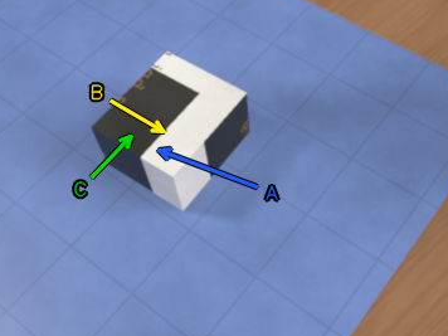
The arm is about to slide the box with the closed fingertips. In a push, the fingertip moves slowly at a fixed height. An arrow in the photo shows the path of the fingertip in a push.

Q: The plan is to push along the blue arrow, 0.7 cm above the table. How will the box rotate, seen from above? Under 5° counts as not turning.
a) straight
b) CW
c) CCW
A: b
